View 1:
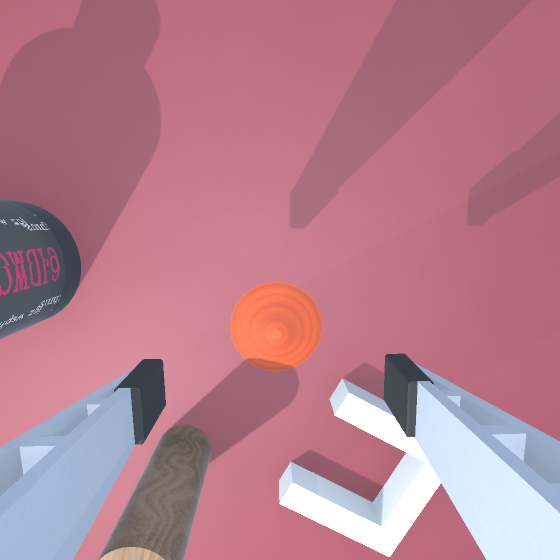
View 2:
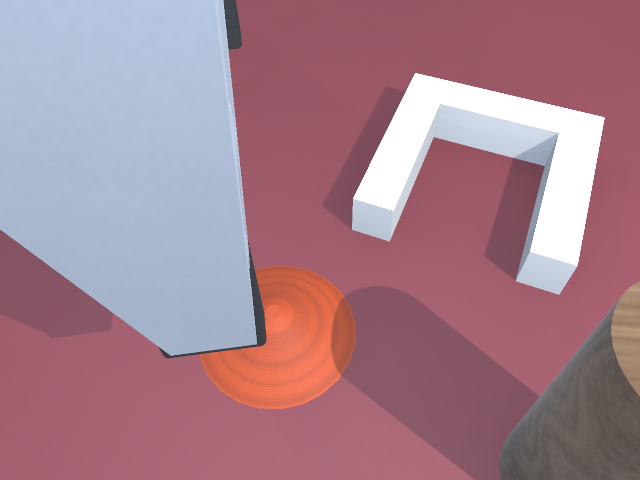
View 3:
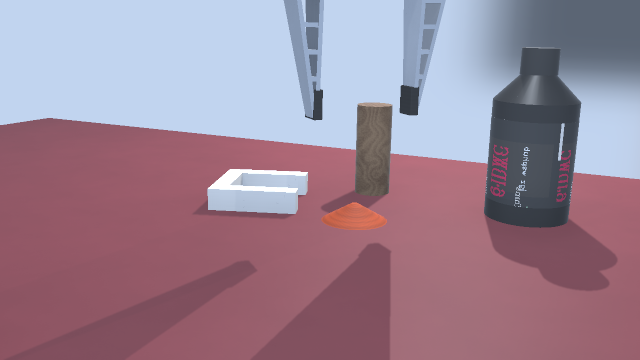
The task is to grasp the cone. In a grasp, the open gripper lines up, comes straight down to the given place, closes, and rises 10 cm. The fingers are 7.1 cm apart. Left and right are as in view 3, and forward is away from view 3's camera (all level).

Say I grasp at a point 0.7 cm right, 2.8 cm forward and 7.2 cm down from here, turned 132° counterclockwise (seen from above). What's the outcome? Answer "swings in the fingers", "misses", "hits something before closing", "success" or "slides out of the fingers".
misses
